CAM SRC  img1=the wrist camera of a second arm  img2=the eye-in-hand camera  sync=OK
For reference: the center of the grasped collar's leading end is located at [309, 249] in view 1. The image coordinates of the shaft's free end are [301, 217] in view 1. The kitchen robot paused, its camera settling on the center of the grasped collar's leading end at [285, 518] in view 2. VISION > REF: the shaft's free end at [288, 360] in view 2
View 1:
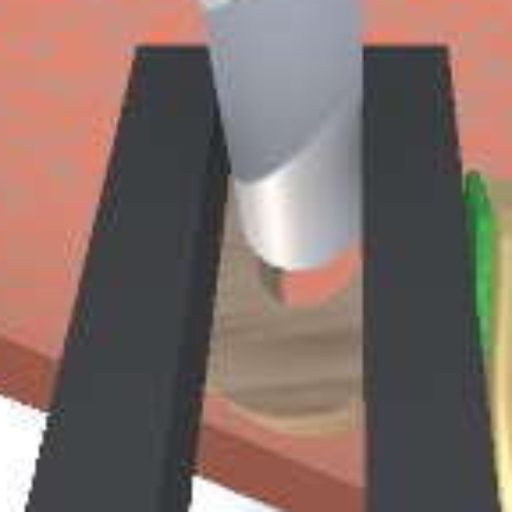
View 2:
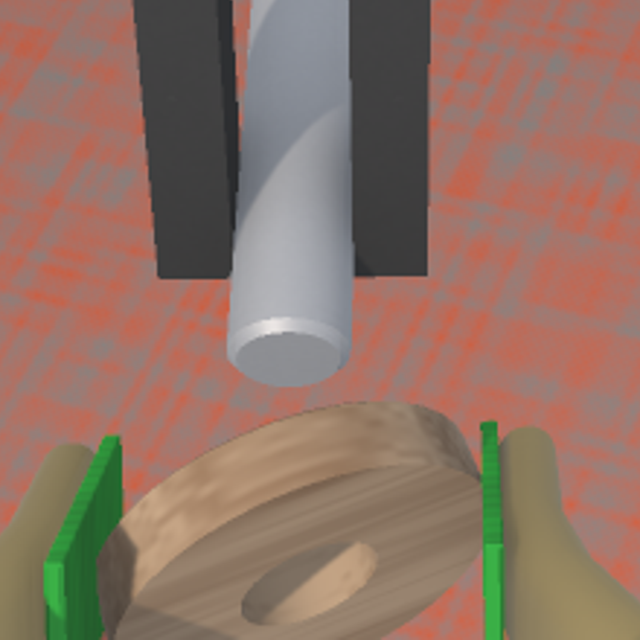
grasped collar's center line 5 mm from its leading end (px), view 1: [327, 269]
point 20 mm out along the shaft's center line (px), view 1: [309, 303]
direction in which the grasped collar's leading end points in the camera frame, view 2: [-0.43, -0.69, 0.59]
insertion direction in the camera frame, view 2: [-0.08, -0.74, 0.67]
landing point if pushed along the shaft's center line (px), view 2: [291, 378]
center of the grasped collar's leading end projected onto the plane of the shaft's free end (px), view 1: [304, 186]

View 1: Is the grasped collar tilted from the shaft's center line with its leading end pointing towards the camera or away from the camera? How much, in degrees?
2.7° away

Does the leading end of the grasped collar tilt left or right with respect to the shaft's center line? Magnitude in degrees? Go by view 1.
20.7° left

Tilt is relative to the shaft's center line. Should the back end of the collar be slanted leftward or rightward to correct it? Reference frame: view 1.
It should be slanted leftward.

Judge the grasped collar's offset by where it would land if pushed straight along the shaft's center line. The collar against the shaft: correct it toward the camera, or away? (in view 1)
toward the camera

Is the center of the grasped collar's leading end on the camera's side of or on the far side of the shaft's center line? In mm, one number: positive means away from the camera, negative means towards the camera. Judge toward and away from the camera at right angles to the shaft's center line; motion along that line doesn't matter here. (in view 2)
3

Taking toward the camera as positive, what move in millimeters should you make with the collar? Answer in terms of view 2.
3 mm
